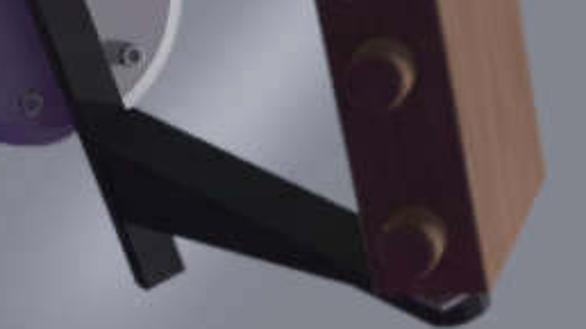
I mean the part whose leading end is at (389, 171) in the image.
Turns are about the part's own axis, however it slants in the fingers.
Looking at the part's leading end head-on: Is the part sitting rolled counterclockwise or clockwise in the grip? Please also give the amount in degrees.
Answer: clockwise, 4°
